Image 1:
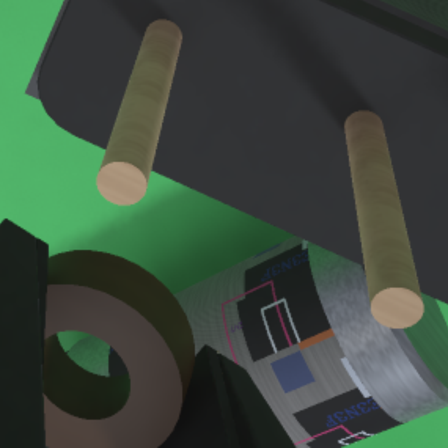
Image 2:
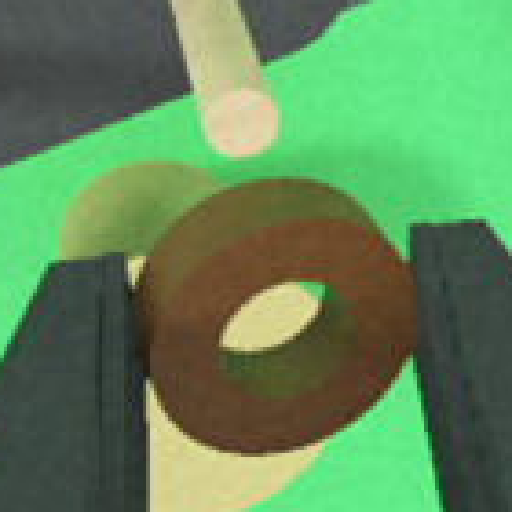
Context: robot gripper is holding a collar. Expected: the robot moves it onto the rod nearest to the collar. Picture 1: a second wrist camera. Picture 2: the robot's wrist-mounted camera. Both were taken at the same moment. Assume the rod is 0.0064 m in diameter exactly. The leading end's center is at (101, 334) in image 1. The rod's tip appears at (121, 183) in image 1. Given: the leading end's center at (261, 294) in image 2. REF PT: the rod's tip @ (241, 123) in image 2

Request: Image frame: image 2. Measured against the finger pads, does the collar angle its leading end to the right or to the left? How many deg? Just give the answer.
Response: 15° left
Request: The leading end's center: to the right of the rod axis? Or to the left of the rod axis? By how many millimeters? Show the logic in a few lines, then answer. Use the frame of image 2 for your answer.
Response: Leading end at (261, 294), rod at (241, 123)
Gap along the axis ≈ 24.7 mm
Pushed straight on, it lands at (217, 132)
Its miss has a component of 25.5 px to the left
Scale that way ≈ 11.73 px/mm
Offset = 25.5 / 11.73 = 2.2 mm
Final answer: 2.2 mm left
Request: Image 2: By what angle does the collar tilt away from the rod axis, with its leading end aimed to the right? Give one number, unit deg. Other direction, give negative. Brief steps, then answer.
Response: Leading end at (261, 294)
10 mm back along its center line: (308, 377)
If it were straight, that would be at (285, 381)
The difference has a component of 23.7 px to the right
At about 15.57 px/mm, that's 23.7 / 15.57 = 1.5 mm
Its tail end leans asin(1.5 / 10) = 9° that way, so its leading end points to the left
Final answer: -9
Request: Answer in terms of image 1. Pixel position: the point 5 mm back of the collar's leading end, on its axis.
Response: (85, 368)
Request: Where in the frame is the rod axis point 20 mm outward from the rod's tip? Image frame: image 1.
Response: (90, 293)
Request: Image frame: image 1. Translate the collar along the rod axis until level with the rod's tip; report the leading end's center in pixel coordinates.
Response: (137, 191)
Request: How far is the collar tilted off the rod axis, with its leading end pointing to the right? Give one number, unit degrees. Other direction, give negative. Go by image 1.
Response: +8
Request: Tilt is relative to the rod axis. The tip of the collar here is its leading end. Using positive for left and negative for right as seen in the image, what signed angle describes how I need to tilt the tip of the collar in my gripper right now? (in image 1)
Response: 8°
